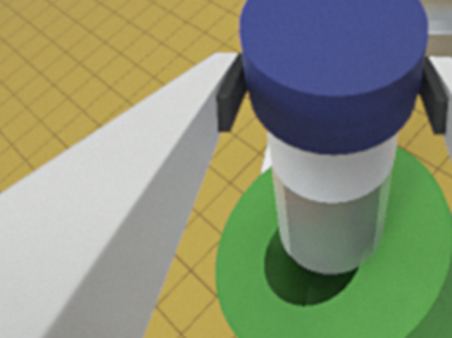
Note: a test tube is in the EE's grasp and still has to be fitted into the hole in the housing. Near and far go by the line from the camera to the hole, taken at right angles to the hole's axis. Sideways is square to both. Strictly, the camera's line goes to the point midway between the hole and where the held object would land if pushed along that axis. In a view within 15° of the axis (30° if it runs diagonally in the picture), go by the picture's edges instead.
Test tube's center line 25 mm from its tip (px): (332, 164)
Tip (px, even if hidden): (331, 226)
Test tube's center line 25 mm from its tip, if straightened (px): (289, 169)

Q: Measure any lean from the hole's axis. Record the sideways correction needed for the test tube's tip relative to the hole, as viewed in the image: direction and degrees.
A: Right, 16°

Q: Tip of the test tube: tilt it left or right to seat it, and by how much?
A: Right by 16°
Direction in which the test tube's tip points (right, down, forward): [-0.05, 0.61, 0.79]
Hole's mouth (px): (312, 254)
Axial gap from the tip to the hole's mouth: 3.4 mm
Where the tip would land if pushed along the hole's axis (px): (336, 233)

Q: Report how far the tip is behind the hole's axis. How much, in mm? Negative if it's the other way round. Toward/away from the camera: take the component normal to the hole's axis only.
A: +0.1
